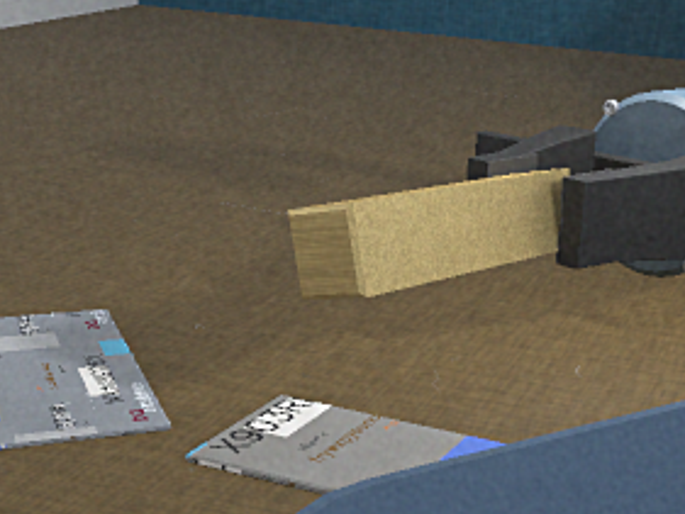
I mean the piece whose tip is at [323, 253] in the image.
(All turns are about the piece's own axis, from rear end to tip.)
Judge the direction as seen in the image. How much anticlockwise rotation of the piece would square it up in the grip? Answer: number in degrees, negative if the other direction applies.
-15

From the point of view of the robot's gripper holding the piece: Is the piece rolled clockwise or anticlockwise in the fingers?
Clockwise

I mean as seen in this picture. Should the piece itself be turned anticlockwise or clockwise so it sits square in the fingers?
Clockwise
